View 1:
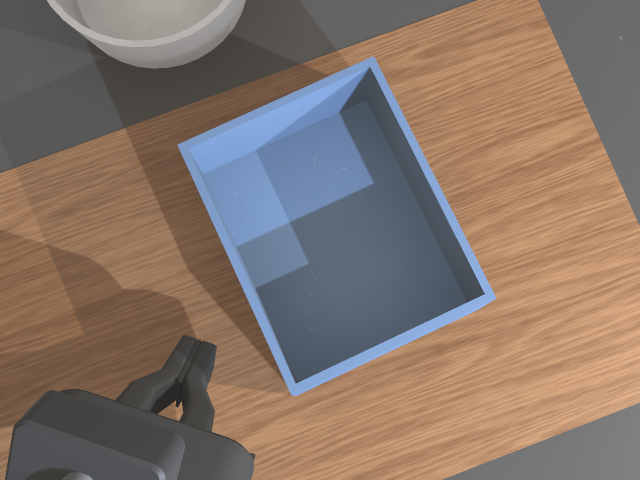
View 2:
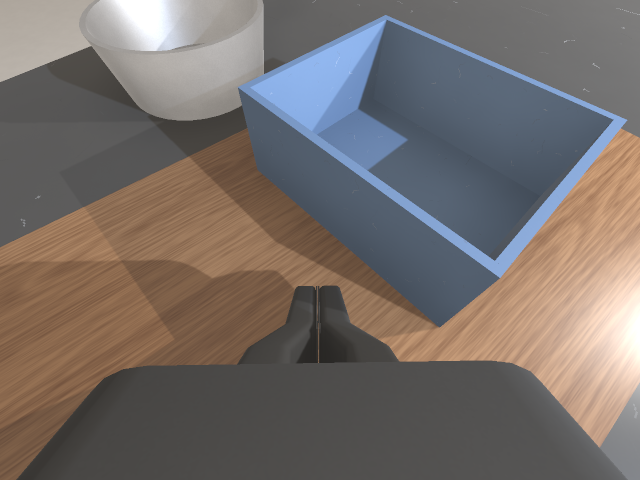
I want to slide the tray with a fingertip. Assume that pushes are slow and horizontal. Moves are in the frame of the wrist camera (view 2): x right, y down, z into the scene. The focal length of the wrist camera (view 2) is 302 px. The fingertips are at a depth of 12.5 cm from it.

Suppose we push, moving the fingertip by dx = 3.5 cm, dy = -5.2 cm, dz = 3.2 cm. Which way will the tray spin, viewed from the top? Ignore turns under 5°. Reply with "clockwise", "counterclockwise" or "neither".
neither

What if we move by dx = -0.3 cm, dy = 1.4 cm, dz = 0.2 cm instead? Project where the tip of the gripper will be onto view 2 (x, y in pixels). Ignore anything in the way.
(310, 339)
